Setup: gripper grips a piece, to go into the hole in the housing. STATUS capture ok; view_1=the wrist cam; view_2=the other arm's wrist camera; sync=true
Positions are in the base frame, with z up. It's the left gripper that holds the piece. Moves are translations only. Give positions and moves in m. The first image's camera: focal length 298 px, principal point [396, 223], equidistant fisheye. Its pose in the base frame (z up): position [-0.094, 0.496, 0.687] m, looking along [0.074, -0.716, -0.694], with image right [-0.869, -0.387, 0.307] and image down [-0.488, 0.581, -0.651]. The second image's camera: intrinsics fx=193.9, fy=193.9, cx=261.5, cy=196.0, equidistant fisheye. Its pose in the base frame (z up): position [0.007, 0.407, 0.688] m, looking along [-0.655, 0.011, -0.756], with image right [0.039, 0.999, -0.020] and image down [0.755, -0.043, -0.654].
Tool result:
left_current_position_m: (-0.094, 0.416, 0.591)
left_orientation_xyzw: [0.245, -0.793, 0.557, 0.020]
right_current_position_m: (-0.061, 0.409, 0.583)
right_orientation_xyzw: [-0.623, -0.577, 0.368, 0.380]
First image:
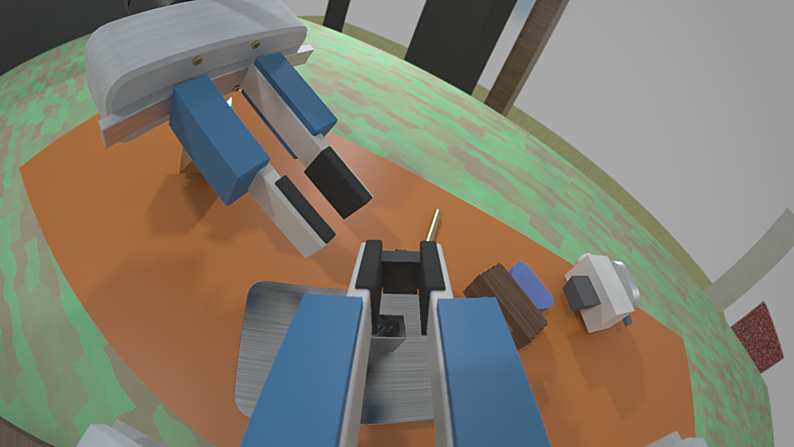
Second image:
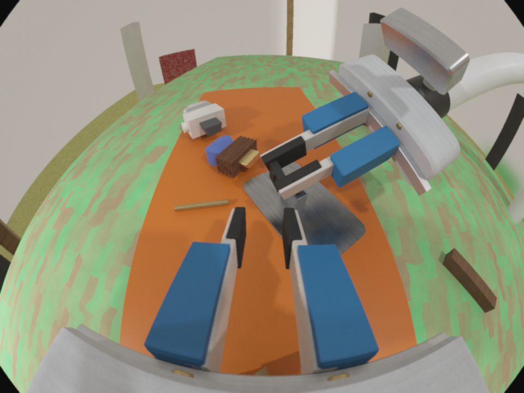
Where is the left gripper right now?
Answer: (-0.094, 0.416, 0.591)
